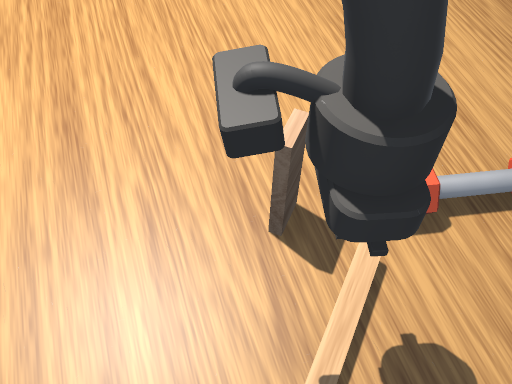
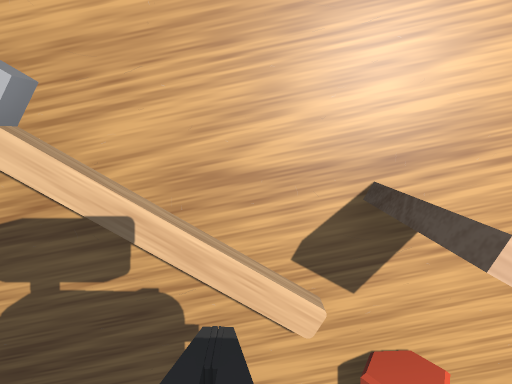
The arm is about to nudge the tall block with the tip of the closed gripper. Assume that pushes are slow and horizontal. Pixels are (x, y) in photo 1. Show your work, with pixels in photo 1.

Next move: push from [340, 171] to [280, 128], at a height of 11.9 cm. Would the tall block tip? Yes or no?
Center of mass: [287, 176]
The push is 11.9 cm up, and the edge of the base is 0.8 cm past the center of mass.
Tipping takes table friction over about 0.1, and most tables have more.
Answer: Yes
